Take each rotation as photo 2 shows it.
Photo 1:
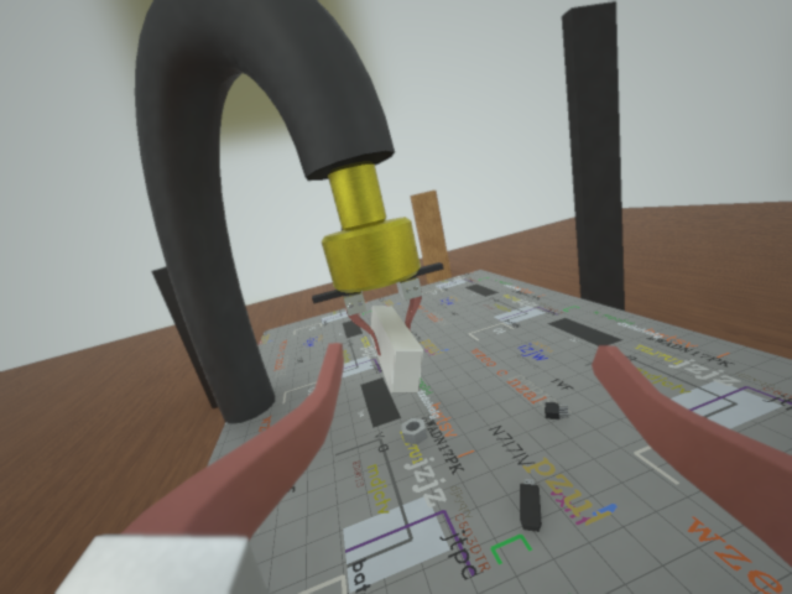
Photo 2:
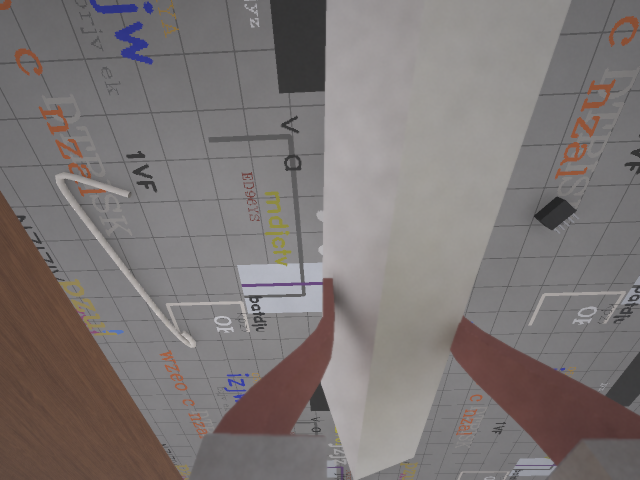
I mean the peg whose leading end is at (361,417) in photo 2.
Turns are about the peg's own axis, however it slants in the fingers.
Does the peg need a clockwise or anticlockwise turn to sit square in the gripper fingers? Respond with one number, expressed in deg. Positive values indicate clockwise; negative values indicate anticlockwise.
17.7
